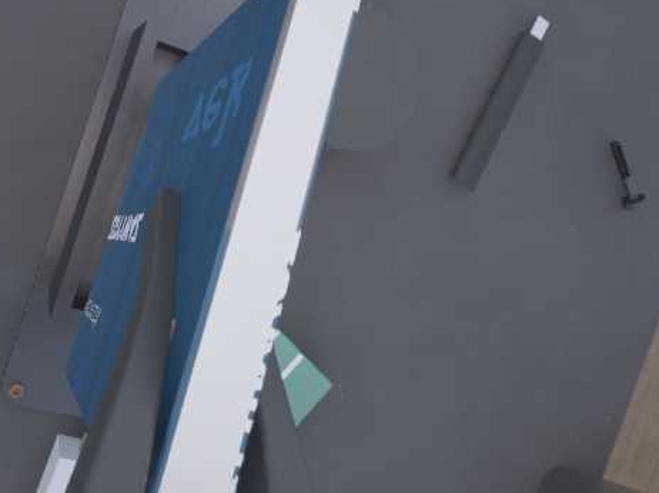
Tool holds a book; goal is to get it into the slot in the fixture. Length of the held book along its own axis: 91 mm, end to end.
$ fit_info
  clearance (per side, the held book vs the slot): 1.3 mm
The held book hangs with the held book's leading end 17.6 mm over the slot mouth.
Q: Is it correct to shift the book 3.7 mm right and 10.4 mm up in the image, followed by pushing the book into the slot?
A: Not yet. Tilt the book's rear end 3 deg left and 11 deg down in the image, pivoting on its leading end. Roll it 2 deg counterclockwise, as seen from its rear end. Then make that move, and guide it straight in.
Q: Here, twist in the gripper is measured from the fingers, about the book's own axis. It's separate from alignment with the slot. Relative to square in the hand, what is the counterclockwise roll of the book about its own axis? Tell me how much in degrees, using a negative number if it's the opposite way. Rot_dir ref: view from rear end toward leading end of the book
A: 0
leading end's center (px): (132, 224)
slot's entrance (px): (135, 179)
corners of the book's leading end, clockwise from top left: (158, 82), (193, 95), (104, 380), (64, 371)
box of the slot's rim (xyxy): [70, 40, 198, 317]
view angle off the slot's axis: 11 deg
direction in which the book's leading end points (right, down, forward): [-0.33, 0.12, 0.94]
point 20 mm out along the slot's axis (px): (147, 188)
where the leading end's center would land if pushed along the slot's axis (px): (123, 214)
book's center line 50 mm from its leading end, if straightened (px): (171, 272)
